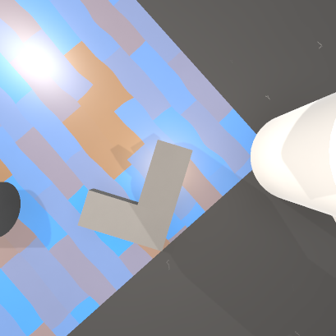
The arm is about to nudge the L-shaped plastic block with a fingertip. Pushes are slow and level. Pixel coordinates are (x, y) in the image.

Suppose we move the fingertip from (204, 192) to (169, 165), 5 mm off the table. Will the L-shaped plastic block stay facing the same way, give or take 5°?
No.
